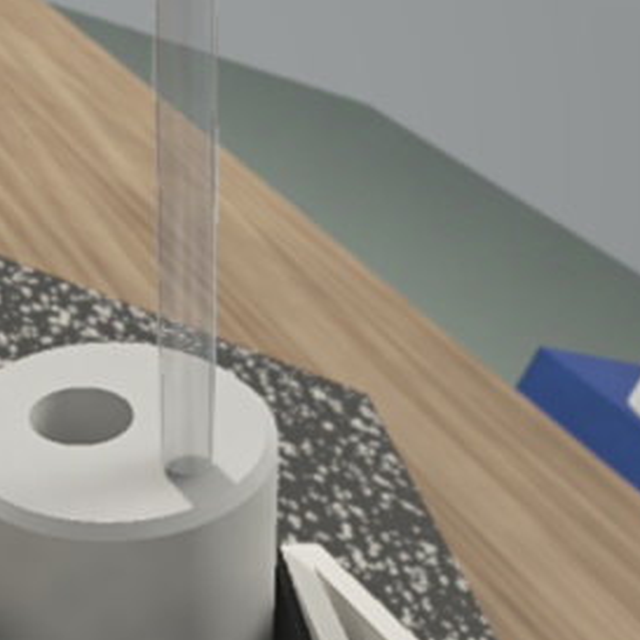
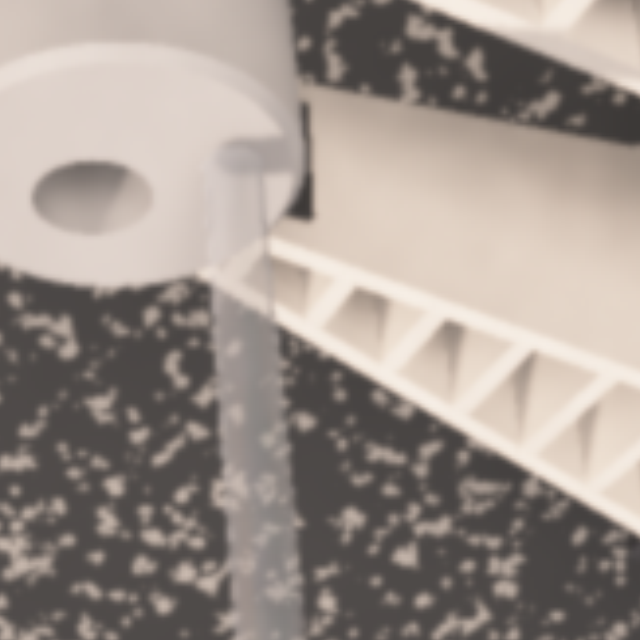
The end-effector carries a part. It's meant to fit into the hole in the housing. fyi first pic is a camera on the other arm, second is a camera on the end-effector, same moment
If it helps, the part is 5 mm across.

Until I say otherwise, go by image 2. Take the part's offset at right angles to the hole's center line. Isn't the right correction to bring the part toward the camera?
No

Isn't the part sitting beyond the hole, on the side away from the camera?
No

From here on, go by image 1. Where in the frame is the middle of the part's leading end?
[186, 457]

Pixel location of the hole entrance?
[81, 415]

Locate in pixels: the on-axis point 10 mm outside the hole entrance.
[77, 323]

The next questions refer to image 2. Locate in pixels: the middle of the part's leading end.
[232, 165]

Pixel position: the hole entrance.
[92, 198]

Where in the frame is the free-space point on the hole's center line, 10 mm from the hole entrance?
[95, 295]

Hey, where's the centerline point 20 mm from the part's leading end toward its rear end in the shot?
[248, 368]

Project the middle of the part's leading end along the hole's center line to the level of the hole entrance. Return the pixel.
[232, 156]

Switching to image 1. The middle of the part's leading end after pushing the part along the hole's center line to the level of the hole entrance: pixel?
[186, 466]
